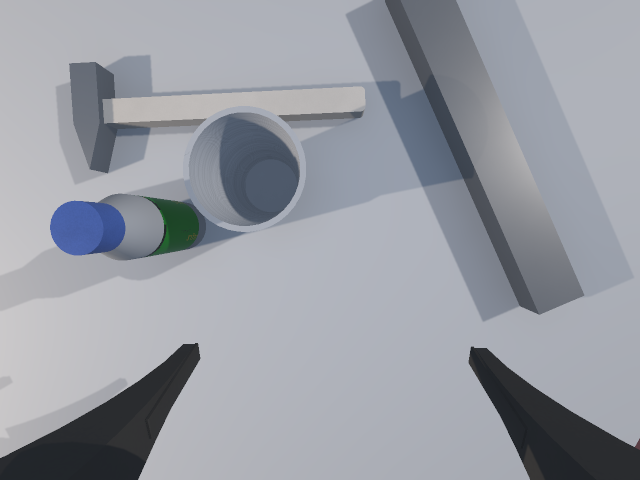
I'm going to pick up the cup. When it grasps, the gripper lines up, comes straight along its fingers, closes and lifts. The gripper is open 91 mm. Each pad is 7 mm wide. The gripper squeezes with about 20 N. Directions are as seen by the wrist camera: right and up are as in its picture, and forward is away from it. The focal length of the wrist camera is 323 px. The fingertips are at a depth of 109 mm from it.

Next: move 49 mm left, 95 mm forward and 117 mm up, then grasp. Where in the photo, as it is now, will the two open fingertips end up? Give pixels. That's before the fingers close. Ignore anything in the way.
(178, 115) and (321, 113)

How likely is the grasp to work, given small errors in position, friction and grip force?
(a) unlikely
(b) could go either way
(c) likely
a
